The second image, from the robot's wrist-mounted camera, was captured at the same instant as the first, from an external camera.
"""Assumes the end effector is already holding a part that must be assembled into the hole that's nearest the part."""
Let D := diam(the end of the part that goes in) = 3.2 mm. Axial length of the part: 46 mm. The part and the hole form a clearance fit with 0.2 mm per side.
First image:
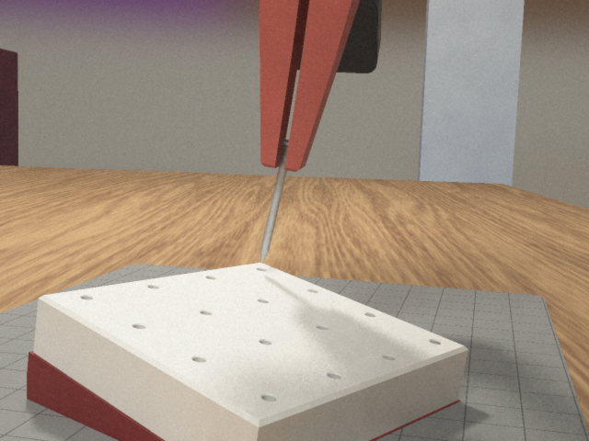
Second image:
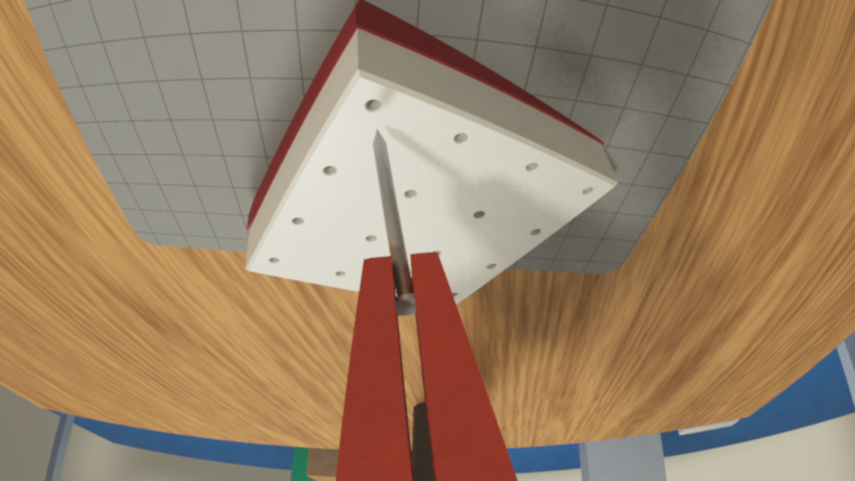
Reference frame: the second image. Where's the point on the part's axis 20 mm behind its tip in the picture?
(388, 195)

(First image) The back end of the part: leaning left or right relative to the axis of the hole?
Right

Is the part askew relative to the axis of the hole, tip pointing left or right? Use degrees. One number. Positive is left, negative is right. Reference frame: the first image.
+4

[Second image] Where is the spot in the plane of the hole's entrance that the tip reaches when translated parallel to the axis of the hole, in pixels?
(376, 119)

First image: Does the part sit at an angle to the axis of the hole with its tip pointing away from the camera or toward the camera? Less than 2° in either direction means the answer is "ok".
ok

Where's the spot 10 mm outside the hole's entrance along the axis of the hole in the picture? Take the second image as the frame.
(375, 135)

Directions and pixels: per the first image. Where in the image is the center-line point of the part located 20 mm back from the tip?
(273, 211)

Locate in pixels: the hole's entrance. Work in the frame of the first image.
(261, 269)

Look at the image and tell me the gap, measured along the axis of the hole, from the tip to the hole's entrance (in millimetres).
4

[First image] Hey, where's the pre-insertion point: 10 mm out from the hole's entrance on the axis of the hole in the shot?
(265, 243)

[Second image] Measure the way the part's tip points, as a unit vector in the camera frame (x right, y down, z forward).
[-0.18, -0.83, 0.53]

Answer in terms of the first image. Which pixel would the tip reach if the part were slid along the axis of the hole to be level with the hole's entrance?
(260, 272)

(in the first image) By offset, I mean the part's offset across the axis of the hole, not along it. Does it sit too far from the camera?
No.

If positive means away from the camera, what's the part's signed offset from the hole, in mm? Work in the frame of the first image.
-4 mm

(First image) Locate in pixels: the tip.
(261, 263)

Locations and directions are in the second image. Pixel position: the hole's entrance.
(373, 105)

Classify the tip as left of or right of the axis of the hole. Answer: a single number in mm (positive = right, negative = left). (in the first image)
0

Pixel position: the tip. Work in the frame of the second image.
(377, 129)

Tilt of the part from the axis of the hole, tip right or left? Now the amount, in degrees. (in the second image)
4° left

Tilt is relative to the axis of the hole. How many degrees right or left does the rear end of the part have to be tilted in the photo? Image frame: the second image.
4° left.
